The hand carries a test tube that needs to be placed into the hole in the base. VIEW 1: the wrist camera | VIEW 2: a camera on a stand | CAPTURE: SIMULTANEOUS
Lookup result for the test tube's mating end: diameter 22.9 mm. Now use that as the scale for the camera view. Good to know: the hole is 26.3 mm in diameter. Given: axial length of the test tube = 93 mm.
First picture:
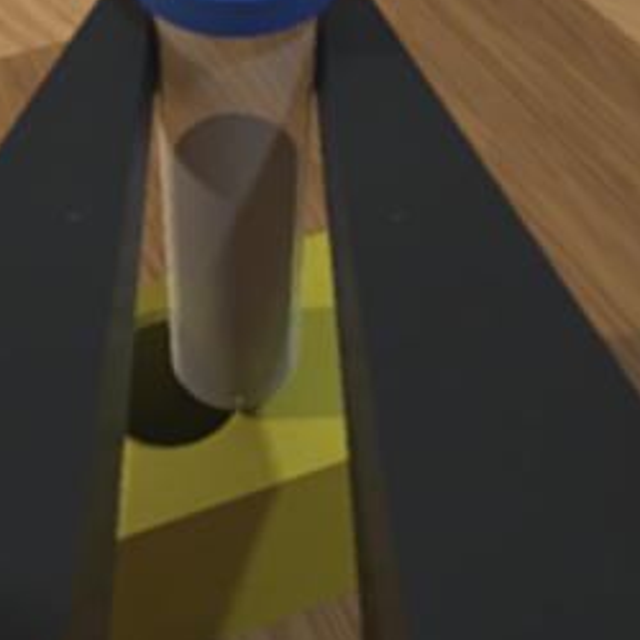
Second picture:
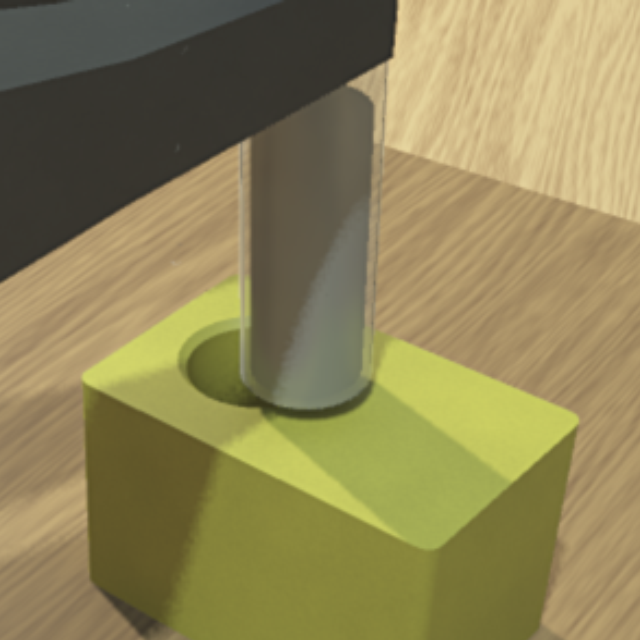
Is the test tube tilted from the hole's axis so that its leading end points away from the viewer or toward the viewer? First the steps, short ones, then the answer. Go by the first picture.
If it were straight, the test tube would be seen about 36° from end-on
It's seen about 33° from end-on
Its back end leans 36 - 33 = 3° toward the viewer, so its leading end points away from the viewer
=> Away
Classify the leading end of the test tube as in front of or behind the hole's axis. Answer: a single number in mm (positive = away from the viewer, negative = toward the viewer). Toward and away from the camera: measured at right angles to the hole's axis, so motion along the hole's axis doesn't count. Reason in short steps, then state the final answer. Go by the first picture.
The first picture: leading end at [235, 353], hole at [173, 374]
The second picture: leading end at [305, 373], hole at [259, 360]
Let g be the gap along the axis, d the offset away from the first picture's camera, and s the offset to the right in the first picture
s ≈ 11.4 mm
In the first picture it looks 2.6 mm out along the axis: 0.57 g + 0.82 d - 0.04 s = 2.6
In the second picture it looks -2.1 mm out along the axis: 0.82 g + 0.34 d - 0.45 s = -2.1
Solving: g = 3.0 mm, d = 1.6 mm
=> 1.6
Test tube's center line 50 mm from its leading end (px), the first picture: [235, 163]
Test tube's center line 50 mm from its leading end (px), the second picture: [311, 117]
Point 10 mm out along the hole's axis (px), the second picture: [261, 314]
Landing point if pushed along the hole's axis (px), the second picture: [304, 388]
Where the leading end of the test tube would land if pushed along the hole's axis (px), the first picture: [235, 364]
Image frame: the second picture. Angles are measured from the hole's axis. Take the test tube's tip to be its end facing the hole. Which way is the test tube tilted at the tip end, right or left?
Right
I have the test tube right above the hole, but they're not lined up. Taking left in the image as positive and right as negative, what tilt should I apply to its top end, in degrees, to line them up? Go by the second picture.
-2°
